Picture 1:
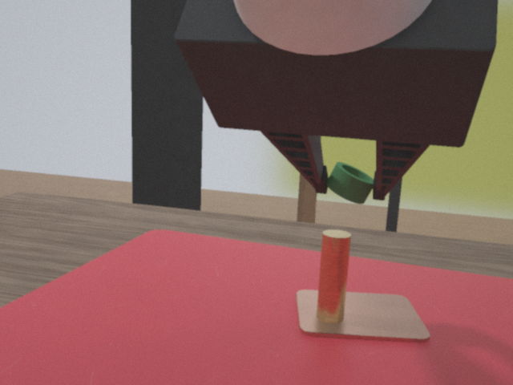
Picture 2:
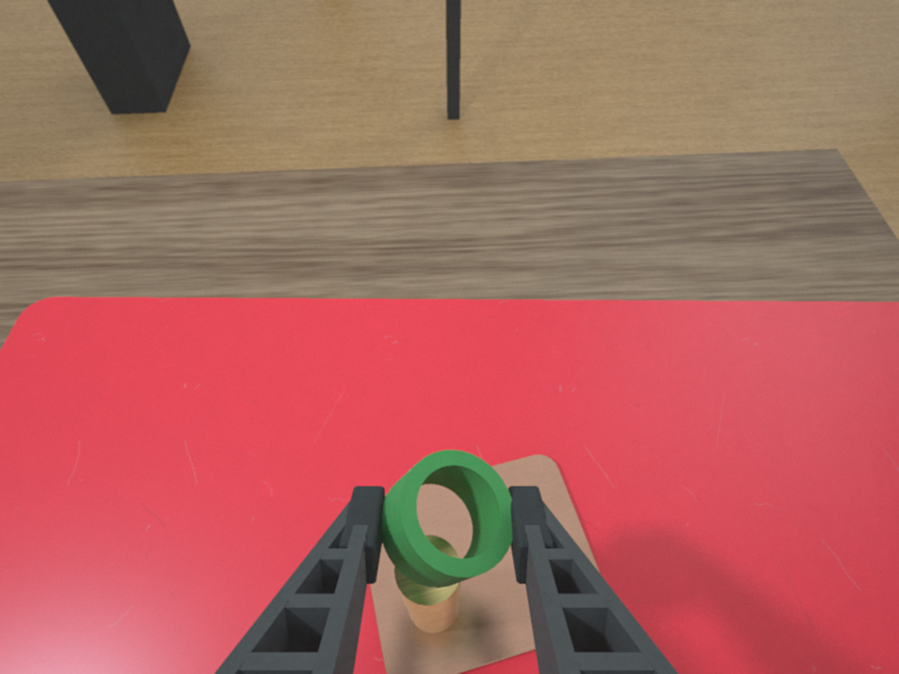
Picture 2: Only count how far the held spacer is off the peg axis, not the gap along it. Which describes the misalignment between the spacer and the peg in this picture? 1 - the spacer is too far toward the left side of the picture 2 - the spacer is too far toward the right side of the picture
2
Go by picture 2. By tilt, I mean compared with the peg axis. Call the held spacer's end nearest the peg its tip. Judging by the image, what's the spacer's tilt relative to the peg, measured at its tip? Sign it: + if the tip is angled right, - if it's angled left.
-23°
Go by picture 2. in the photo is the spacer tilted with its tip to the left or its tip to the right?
left
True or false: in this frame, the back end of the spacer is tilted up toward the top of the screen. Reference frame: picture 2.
False
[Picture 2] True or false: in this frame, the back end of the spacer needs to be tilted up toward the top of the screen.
True
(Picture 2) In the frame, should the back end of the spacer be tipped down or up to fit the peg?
up
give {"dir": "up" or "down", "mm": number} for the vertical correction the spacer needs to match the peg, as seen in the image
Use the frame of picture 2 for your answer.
{"dir": "down", "mm": 5}
